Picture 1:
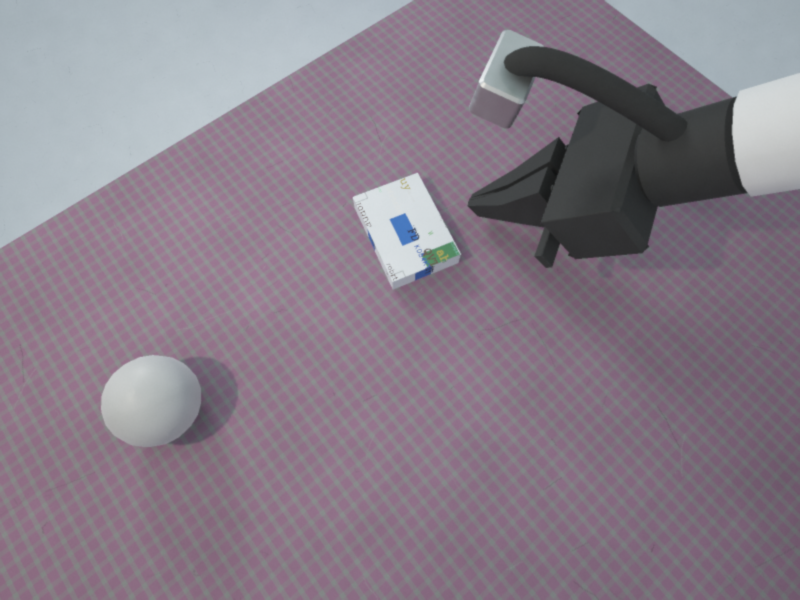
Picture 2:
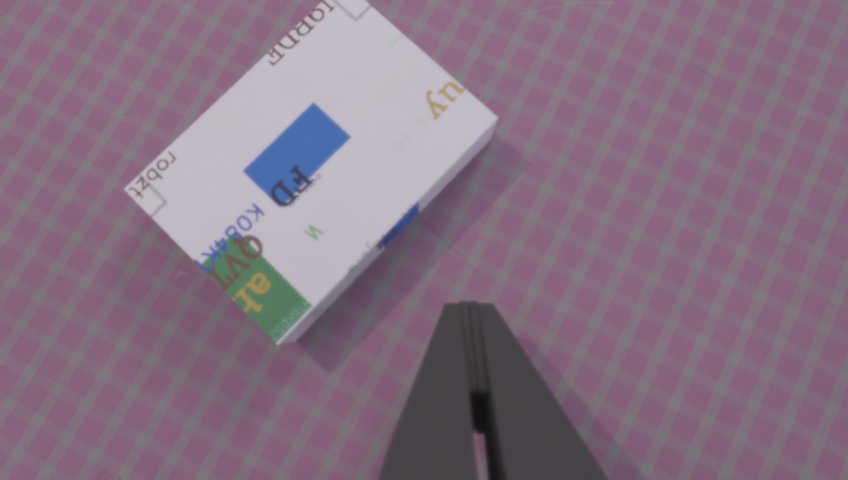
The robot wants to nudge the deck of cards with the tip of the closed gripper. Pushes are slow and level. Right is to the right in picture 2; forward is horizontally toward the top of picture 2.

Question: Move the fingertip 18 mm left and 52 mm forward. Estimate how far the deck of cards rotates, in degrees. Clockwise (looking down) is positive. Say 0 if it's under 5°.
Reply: -27

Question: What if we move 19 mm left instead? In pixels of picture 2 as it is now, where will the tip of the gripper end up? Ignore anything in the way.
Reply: (393, 320)
